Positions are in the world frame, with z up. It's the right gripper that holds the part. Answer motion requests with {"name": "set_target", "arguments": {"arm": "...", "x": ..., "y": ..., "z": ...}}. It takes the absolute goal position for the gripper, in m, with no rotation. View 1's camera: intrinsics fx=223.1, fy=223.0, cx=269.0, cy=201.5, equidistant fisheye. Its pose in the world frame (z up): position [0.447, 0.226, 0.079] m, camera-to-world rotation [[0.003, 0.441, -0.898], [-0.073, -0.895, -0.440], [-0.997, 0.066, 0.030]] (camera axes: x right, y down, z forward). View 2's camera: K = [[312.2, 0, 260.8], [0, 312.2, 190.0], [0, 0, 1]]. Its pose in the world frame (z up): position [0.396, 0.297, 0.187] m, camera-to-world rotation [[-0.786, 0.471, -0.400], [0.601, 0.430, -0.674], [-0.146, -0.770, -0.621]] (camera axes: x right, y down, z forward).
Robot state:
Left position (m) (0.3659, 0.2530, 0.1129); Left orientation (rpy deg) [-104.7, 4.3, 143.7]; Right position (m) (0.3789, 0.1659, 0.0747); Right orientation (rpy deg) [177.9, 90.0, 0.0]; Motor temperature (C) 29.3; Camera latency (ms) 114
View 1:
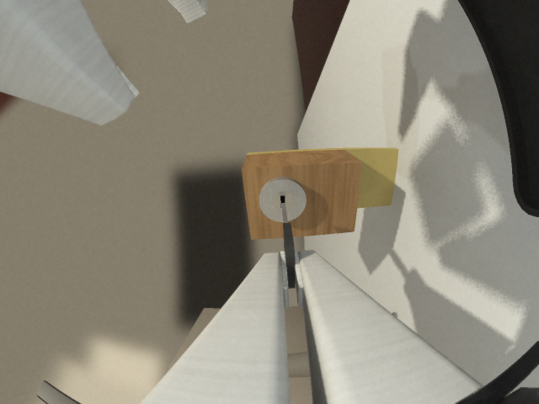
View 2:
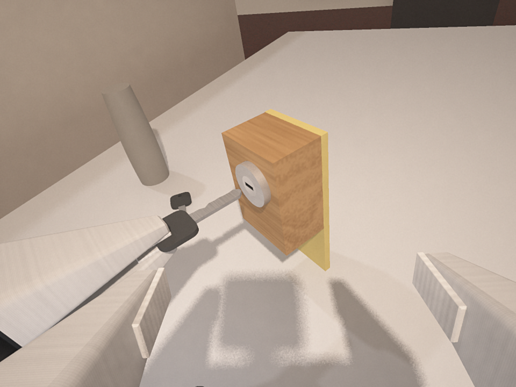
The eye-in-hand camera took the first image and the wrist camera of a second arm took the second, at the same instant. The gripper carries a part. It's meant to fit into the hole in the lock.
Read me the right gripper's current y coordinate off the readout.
0.1659 m
